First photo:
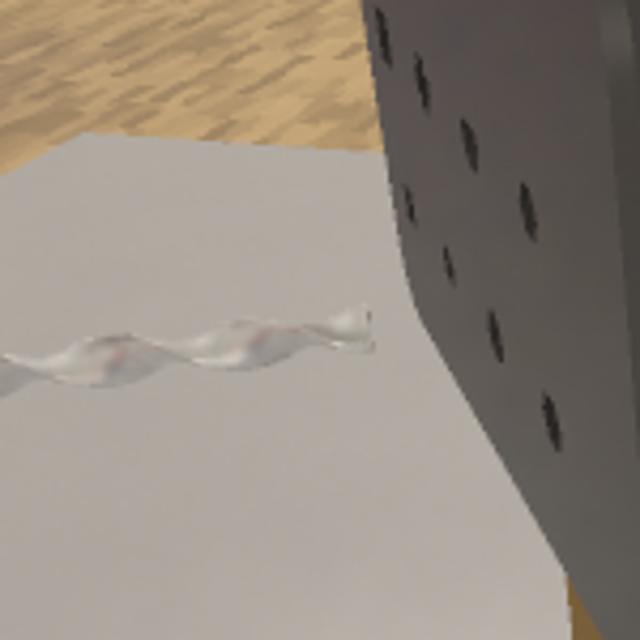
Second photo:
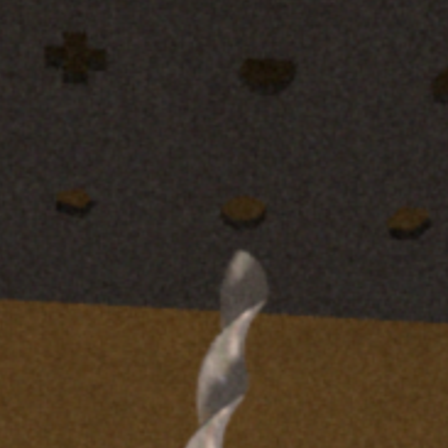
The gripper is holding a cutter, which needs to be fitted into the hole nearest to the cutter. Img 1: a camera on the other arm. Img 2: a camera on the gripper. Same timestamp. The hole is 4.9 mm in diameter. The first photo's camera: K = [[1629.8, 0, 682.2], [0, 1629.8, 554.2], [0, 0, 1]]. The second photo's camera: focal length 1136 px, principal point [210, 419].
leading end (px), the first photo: [369, 328]
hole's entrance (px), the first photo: [495, 336]
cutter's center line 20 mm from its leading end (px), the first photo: [131, 357]
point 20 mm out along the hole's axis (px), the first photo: [267, 383]
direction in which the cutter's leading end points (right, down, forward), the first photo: [0.99, -0.14, 0.09]
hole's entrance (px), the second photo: [243, 213]
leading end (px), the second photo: [250, 267]
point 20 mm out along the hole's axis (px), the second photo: [251, 360]
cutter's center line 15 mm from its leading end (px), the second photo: [222, 385]
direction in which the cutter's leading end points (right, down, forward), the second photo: [0.18, -0.78, 0.60]
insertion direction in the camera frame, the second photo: [-0.02, -0.80, 0.60]
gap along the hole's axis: 10.7 mm
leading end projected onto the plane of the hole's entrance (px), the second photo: [246, 191]
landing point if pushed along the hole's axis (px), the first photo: [490, 304]

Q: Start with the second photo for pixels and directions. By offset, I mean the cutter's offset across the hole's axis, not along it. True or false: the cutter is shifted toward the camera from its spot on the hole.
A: True

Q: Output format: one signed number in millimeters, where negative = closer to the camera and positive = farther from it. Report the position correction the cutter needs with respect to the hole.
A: 3.0

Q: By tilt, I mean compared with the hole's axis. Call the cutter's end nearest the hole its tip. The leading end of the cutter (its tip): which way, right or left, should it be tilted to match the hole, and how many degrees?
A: Left, 11.7°

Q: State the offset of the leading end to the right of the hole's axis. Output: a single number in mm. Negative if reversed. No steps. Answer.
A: 0.4

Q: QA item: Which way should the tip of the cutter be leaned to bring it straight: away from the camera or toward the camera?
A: The tip should be leaned 1.5° toward the camera.

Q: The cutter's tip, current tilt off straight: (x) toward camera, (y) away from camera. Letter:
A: y
